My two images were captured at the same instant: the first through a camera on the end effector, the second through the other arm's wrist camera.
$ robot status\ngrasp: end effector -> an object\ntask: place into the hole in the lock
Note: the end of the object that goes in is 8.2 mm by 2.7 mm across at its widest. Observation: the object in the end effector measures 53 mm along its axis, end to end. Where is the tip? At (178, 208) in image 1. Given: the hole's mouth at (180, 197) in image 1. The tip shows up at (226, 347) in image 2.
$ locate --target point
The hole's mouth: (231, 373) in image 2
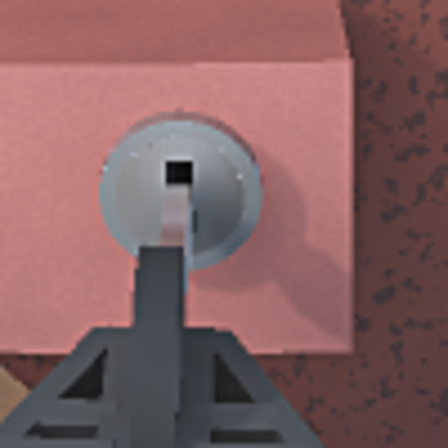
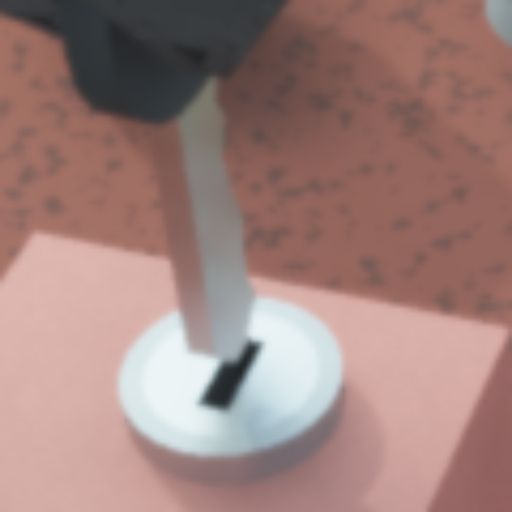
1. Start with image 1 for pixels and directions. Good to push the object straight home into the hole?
Yes. It's lined up and straight, so guide it straight in.
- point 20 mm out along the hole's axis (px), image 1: (172, 268)
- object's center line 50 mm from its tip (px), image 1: (154, 441)
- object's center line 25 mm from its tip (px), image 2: (190, 114)
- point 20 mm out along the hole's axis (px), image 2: (205, 190)
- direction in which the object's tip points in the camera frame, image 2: [0.00, 0.75, 0.67]
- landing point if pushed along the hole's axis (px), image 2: (230, 374)
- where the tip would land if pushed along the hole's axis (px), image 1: (179, 197)
